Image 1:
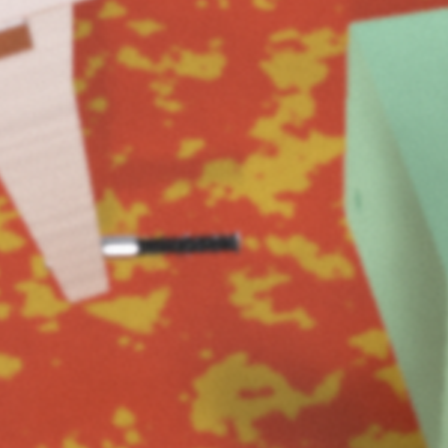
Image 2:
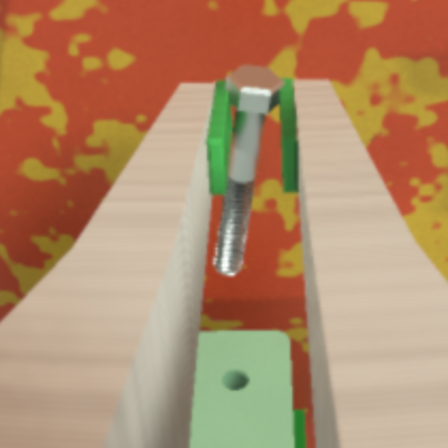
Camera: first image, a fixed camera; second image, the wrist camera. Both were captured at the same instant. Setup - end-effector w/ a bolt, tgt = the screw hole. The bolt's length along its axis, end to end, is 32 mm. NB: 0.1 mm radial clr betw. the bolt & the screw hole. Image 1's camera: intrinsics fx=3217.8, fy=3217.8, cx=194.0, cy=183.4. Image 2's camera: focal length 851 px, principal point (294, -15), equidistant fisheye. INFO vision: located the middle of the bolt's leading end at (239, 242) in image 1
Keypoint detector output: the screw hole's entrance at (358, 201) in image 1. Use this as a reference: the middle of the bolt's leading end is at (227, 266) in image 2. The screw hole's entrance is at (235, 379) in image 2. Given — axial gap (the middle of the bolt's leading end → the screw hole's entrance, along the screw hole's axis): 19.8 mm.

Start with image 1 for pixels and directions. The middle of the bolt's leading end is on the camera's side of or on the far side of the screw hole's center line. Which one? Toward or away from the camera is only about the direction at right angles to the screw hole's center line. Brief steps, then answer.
Image 1: tip at (239, 242), screw hole at (358, 201)
Image 2: tip at (227, 266), screw hole at (235, 379)
Let g be the gap along the axis, d the offset away from image 1's camera, and s the offset downward in image 1
s ≈ 3.5 mm
In image 1 it looks 20.1 mm out along the axis: 0.98 g + 0.19 d = 20.1
In image 2 it looks 0.4 mm across the axis (right is positive): 0.75 d - 0.66 s = 0.4
Solving: g = 19.8 mm, d = 3.6 mm
Final answer: far side

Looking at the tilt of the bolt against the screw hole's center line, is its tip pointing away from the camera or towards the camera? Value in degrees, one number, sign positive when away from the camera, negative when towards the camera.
-7

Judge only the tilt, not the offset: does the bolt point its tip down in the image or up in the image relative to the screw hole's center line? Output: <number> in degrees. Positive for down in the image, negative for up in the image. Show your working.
Tip at (239, 242)
20 mm back along its center line: (116, 247)
If it were straight, that would be at (119, 262)
The difference has a component of 15.2 px up in the image
At about 6.16 px/mm, that's 15.2 / 6.16 = 2.5 mm
Its rear end leans asin(2.5 / 20) = 7° that way, so its tip points down in the image
Final answer: 7

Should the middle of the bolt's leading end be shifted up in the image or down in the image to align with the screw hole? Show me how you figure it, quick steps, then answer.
Tip at (239, 242), screw hole at (358, 201)
Gap along the axis ≈ 19.8 mm
Pushed straight in, it lands at (357, 223)
Its miss has a component of 21.2 px down in the image
Scale that way ≈ 6.13 px/mm
Offset = 21.2 / 6.13 = 3.5 mm
Final answer: up
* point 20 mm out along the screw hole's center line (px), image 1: (238, 221)
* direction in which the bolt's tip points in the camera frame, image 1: [1.00, -0.04, 0.03]
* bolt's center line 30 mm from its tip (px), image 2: (254, 89)
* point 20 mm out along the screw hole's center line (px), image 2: (226, 289)
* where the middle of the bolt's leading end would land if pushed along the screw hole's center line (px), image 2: (235, 356)
